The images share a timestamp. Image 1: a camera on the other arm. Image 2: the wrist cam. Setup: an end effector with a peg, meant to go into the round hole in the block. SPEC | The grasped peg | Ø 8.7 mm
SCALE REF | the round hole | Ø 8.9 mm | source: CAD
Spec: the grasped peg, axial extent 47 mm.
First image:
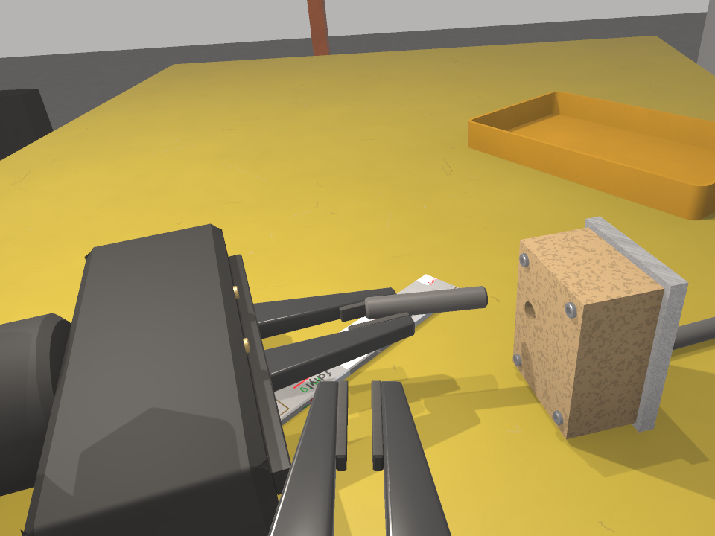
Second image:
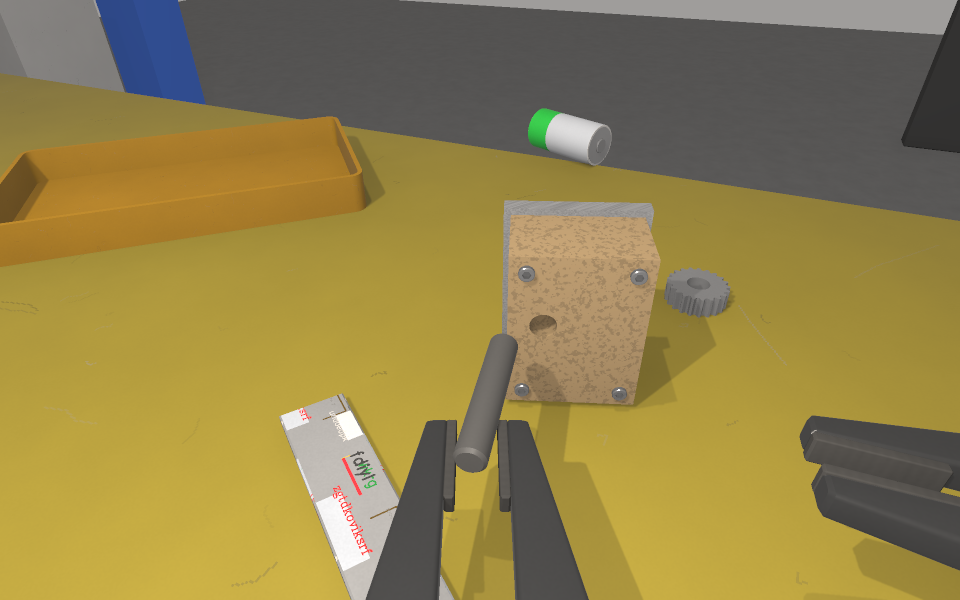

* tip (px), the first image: (485, 296)
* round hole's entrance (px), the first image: (529, 313)
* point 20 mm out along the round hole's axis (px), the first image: (479, 323)
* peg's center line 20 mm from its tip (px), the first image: (434, 301)
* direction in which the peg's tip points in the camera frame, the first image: [1.00, -0.10, 0.02]
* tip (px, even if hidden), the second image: (504, 343)
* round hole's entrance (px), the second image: (543, 326)
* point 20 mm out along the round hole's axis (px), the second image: (544, 367)
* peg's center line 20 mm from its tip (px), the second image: (491, 388)
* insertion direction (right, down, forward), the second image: [0.07, -0.57, 0.82]
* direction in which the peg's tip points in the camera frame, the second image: [0.22, -0.55, 0.80]
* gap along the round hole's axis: 12.6 mm
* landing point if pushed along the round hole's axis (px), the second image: (505, 318)
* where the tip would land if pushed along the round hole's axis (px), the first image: (516, 290)
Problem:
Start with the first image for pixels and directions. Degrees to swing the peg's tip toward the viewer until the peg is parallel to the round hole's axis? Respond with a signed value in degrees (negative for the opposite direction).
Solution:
-6.4
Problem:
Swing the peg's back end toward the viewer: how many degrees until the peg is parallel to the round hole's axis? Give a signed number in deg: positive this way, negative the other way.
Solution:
+6.4
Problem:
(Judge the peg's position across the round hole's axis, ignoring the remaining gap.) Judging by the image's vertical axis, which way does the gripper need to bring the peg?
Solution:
Down
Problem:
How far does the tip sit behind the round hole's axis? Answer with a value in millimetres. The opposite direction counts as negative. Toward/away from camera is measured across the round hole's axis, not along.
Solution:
+7.9
